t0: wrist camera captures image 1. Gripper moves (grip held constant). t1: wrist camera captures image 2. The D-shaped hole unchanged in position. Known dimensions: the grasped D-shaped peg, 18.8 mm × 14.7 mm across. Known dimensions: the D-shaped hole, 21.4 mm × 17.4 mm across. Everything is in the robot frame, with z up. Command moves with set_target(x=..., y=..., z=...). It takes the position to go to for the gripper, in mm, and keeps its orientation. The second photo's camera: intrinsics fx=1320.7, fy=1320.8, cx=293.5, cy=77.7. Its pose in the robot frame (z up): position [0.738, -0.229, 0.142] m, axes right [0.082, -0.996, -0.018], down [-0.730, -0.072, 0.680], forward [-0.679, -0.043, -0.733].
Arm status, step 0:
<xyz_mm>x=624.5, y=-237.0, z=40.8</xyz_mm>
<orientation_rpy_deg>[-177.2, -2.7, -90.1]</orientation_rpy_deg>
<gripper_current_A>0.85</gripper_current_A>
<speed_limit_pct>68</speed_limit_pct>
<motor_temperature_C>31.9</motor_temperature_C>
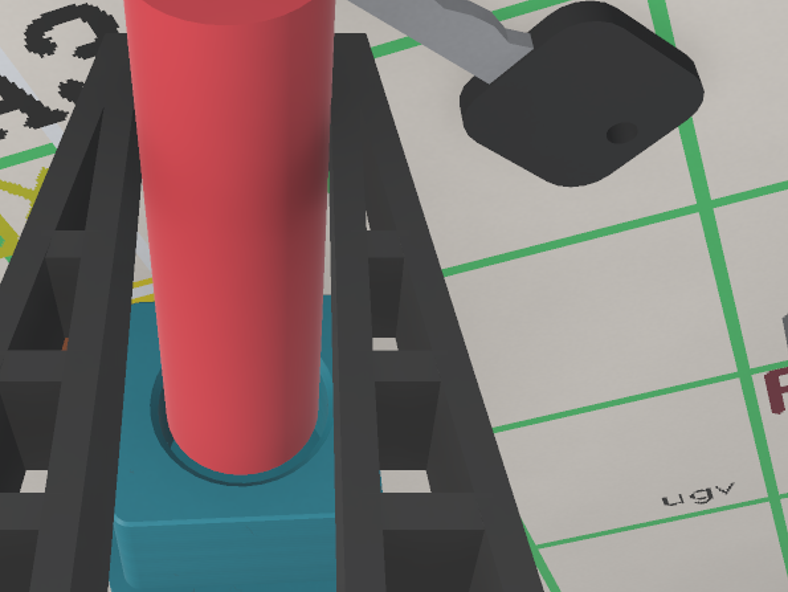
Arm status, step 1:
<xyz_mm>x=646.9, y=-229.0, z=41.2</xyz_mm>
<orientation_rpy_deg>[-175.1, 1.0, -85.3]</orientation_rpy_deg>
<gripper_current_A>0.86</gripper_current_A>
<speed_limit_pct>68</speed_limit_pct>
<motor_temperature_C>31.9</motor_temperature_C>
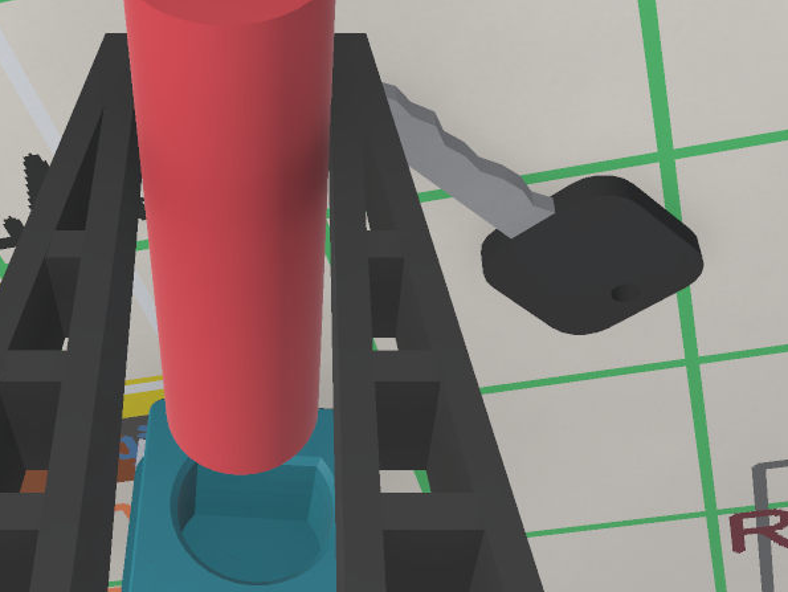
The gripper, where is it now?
x=646.9, y=-229.0, z=41.2
